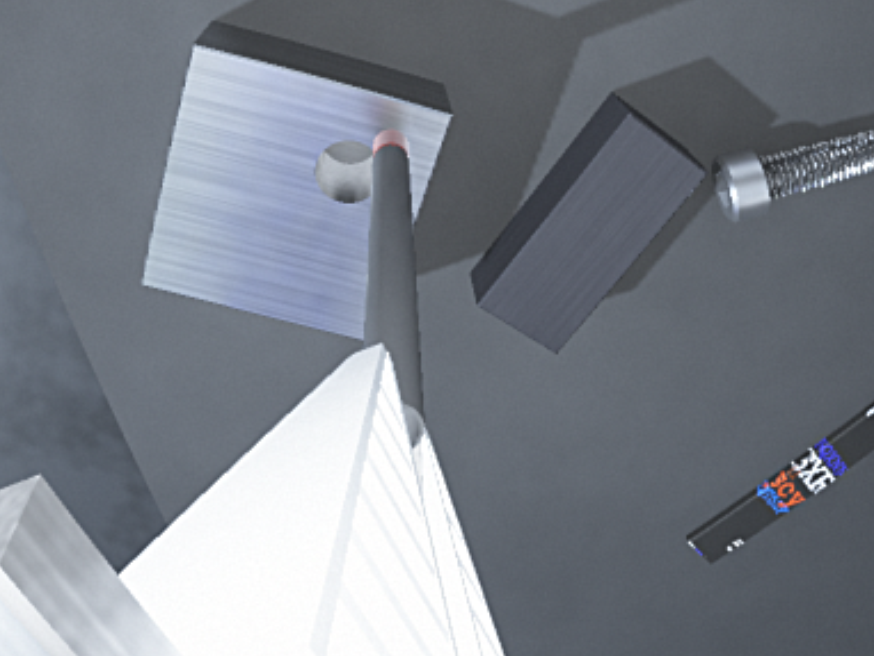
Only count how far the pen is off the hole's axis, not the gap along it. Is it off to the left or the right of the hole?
right
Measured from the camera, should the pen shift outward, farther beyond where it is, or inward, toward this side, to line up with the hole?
Outward
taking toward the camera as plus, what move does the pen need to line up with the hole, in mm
-8.7 mm
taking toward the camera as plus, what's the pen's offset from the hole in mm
+8.7 mm
